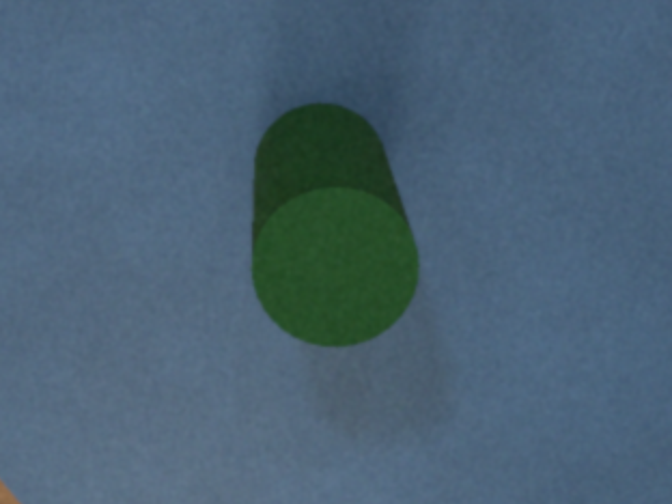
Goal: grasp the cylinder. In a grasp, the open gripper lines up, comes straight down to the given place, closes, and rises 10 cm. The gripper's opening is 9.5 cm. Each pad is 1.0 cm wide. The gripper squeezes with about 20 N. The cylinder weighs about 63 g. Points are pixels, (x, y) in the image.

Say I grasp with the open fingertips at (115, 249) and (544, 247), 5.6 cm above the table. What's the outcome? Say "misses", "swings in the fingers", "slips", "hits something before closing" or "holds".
holds
